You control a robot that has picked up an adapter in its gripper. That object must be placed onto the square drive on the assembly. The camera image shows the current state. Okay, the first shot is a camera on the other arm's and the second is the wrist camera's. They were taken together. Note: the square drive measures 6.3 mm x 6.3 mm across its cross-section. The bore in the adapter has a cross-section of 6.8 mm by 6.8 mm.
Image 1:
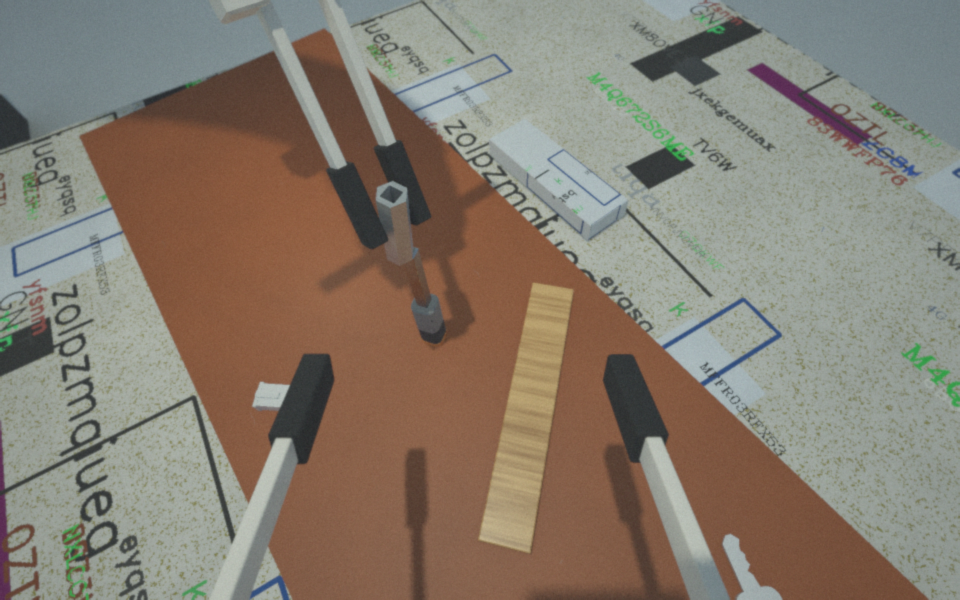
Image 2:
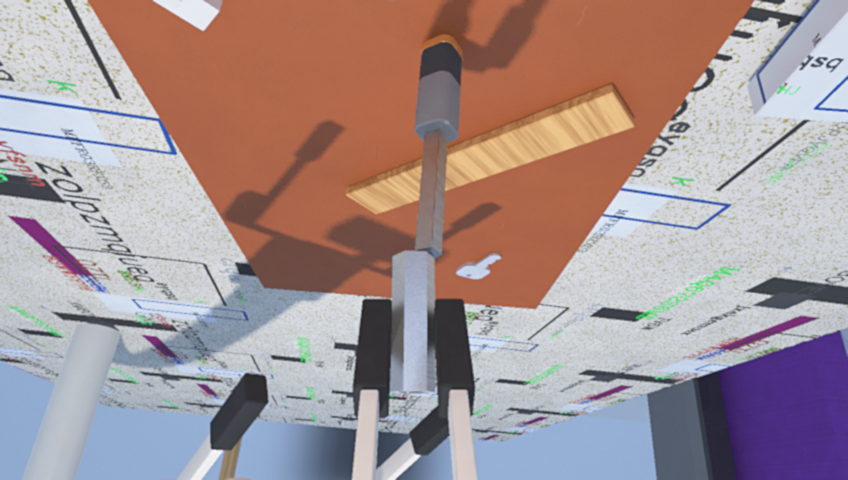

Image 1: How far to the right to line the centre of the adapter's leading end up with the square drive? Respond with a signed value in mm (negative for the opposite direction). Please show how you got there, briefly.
Leading end at (400, 254), square drive at (409, 250)
Gap along the axis ≈ 0.9 mm
Pushed straight on, it lands at (400, 255)
Its miss has a component of 9.5 px to the left
Scale that way ≈ 2.21 px/mm
Offset = 9.5 / 2.21 = 4.3 mm
Answer: 4.3
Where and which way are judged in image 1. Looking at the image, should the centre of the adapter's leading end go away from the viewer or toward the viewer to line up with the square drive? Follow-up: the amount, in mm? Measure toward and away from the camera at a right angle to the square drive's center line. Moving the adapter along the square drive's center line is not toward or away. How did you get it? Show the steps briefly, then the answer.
Image 1: leading end at (400, 254), square drive at (409, 250)
Image 2: leading end at (413, 256), square drive at (428, 255)
Let g be the gap along the axis, d the offset away from image 1's camera, and s the offset to the right in image 1
s ≈ -4.3 mm
In image 1 it looks -0.3 mm out along the axis: 0.61 g + 0.79 d + 0.01 s = -0.3
In image 2 it looks 0.6 mm out along the axis: 0.91 g - 0.39 d + 0.14 s = 0.6
Solving: g = 0.9 mm, d = -1.0 mm
Answer: Away, 1.0 mm
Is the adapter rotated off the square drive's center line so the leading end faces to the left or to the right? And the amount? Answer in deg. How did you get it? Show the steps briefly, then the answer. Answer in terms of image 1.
Leading end at (400, 254)
30 mm back along its center line: (394, 212)
If it were straight, that would be at (386, 210)
The difference has a component of 7.1 px to the right
At about 2.51 px/mm, that's 7.1 / 2.51 = 2.8 mm
Its rear end leans asin(2.8 / 30) = 5° that way, so its leading end points to the left
Answer: Left, 5°
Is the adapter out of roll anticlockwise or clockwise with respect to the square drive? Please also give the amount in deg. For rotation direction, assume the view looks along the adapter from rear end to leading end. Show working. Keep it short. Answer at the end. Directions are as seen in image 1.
Across its leading end, its midline runs from (389, 248) to (411, 260)
Matched to the square drive, that would run from (387, 249) to (412, 258)
So it's rolled about 10° clockwise
Answer: Clockwise, 10°
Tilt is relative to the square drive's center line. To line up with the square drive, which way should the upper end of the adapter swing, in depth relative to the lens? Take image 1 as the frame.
Away from the lens
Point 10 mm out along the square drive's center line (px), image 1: (405, 237)
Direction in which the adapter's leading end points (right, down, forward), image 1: [-0.06, 0.48, 0.88]
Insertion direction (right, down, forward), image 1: [0.05, 0.51, 0.86]
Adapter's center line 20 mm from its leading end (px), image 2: (413, 320)
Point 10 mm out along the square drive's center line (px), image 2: (425, 285)
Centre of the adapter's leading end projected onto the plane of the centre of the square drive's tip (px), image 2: (414, 253)
